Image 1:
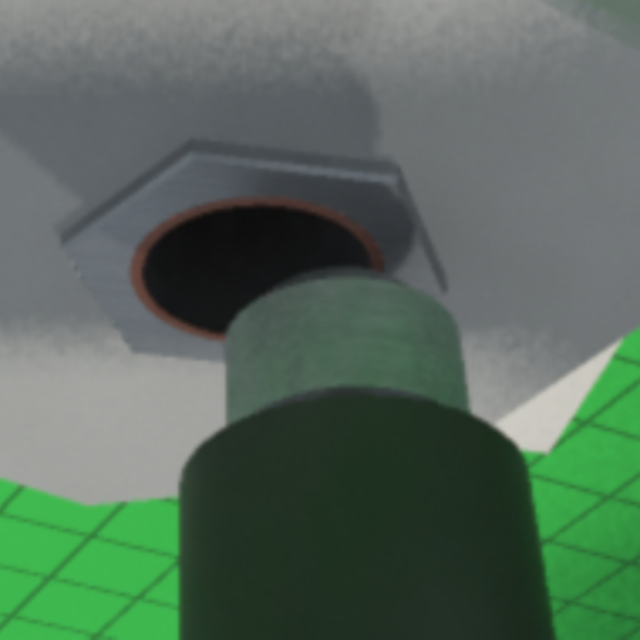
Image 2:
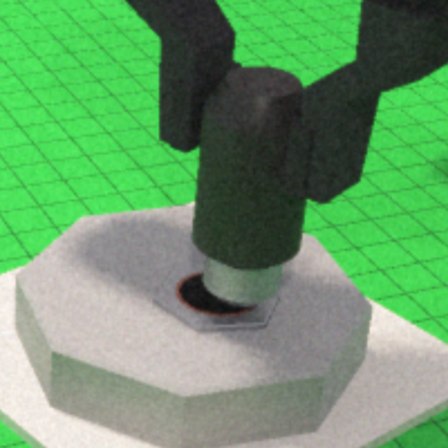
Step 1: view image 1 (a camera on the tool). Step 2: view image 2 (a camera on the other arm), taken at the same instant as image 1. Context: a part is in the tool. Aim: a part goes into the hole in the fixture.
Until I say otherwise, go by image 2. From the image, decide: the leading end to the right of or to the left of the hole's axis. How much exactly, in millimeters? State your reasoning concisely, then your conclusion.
Leading end at (240, 291), hole at (218, 293)
Gap along the axis ≈ 3.4 mm
Pushed straight in, it lands at (239, 304)
Its miss has a component of 22.1 px to the right
Scale that way ≈ 4.3 px/mm
Offset = 22.1 / 4.3 = 5.1 mm
Answer: 5.1 mm right

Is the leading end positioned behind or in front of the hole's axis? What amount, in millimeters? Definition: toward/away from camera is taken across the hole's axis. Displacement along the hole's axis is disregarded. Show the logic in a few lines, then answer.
Image 2: leading end at (240, 291), hole at (218, 293)
Image 1: leading end at (339, 314), hole at (256, 273)
Let g be the gap along the axis, d the offset away from image 2's camera, and s the offset to the right in image 2
s ≈ 5.1 mm
In image 2 it looks 0.9 mm out along the axis: 0.85 g + 0.53 d = 0.9
In image 1 it looks 3.2 mm out along the axis: 0.83 g - 0.49 d - 0.27 s = 3.2
Solving: g = 3.3 mm, d = -3.7 mm
Answer: 3.7 mm in front

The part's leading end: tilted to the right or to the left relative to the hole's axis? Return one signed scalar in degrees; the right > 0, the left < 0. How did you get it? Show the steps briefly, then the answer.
Leading end at (240, 291)
50 mm back along its center line: (262, 94)
If it were straight, that would be at (262, 94)
The difference has a component of 0.0 px to the right
At about 4.69 px/mm, that's 0.0 / 4.69 = 0.0 mm
Its rear end leans asin(0.0 / 50) = 0° that way
Answer: 0

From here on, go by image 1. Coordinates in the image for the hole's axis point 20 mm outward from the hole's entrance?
(265, 519)

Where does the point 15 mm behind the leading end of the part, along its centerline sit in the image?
(354, 500)

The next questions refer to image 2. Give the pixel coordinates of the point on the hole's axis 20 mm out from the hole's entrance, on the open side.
(225, 219)

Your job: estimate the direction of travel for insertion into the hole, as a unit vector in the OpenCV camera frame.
[-0.04, 0.86, 0.51]

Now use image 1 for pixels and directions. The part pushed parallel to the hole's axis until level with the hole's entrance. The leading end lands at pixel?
(336, 276)
